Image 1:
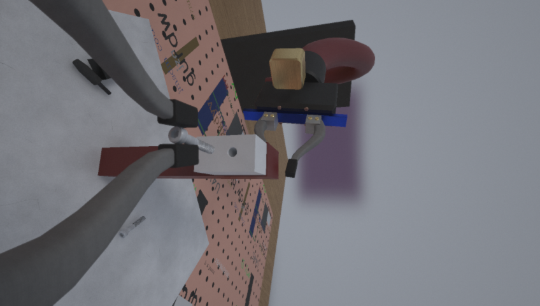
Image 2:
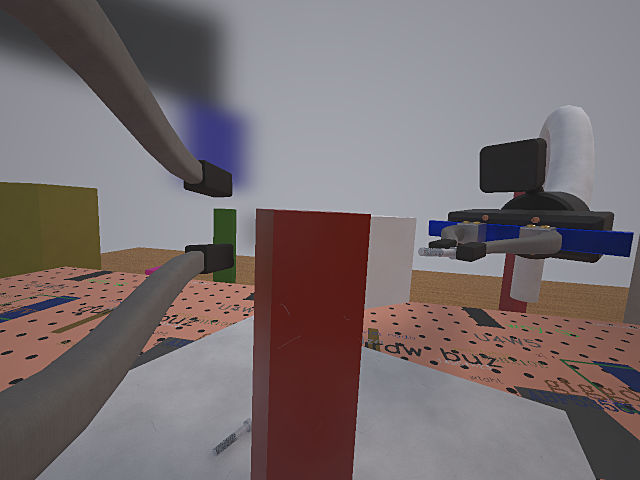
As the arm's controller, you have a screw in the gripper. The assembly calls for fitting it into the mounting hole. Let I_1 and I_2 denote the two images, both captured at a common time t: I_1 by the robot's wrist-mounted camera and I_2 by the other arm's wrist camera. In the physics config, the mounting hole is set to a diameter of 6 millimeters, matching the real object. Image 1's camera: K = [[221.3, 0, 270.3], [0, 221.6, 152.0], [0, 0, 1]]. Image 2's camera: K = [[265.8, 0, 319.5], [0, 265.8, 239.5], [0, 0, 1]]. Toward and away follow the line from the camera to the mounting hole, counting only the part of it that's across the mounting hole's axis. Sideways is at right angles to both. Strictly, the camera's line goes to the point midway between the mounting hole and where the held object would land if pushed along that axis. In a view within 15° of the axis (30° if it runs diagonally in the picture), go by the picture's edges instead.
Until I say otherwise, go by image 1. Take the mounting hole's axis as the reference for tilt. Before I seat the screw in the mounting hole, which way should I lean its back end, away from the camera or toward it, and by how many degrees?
Toward the camera, by 4.1 degrees.
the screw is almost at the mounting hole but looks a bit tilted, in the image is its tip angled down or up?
its tip is angled down.
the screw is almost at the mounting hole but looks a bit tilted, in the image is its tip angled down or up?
its tip is angled down.
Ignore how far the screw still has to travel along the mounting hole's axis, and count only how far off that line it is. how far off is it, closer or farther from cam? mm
farther, 3.0 mm
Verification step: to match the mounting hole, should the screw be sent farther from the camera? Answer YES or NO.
NO
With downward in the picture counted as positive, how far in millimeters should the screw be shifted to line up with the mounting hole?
-3.5 mm
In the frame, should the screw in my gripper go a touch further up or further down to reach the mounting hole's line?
up
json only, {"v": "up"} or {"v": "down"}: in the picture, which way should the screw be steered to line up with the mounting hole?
{"v": "up"}
